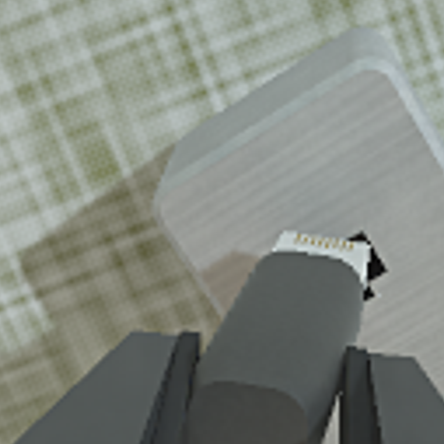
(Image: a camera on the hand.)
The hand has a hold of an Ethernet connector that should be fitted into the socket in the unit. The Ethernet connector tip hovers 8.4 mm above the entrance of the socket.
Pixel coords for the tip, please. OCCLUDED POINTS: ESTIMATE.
[324, 260]
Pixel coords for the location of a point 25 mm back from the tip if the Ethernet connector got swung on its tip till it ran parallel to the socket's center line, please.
[327, 328]
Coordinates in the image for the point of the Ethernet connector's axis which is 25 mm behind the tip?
[291, 333]
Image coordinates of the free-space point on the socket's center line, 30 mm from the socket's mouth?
[344, 353]
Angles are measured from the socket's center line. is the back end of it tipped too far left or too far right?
left
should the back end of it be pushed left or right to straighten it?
right
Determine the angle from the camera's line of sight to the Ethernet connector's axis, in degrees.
21.3
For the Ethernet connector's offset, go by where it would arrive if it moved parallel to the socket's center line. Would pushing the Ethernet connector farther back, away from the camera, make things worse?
No
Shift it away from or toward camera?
Away
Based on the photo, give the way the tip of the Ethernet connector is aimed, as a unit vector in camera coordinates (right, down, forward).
[0.18, -0.45, 0.87]
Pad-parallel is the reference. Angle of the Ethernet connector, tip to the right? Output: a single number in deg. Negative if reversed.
8.6
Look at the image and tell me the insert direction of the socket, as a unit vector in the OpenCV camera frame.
[0.01, -0.43, 0.90]
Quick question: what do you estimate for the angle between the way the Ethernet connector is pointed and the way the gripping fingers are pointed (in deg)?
8.6
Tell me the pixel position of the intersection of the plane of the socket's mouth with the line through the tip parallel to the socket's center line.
[323, 242]
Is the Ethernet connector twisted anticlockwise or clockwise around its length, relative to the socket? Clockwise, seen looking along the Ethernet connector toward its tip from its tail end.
Clockwise
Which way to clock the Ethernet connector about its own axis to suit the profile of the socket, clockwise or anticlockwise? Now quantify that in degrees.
37.6° anticlockwise
